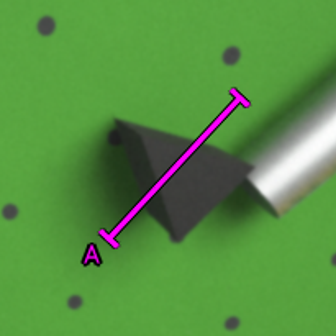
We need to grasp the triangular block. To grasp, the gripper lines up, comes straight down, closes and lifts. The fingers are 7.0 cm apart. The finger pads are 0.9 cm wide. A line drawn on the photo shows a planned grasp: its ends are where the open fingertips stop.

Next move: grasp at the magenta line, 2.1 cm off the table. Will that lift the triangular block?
Yes.
